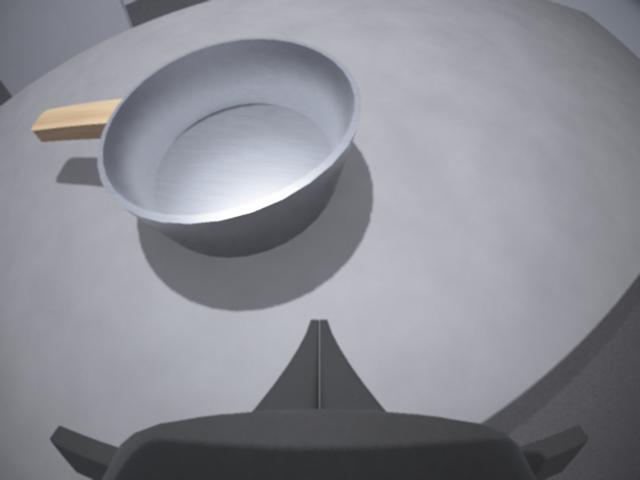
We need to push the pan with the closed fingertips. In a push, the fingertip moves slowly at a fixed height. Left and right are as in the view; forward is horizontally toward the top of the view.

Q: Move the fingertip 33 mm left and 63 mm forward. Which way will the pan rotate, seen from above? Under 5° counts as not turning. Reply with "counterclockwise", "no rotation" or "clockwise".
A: no rotation

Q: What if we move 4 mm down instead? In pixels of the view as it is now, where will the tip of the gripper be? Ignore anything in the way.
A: [319, 336]

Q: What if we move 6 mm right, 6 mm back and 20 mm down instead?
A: [333, 355]

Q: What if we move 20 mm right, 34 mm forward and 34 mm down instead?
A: [357, 277]

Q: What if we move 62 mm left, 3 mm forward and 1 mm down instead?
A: [168, 320]

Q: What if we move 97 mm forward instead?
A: [319, 138]
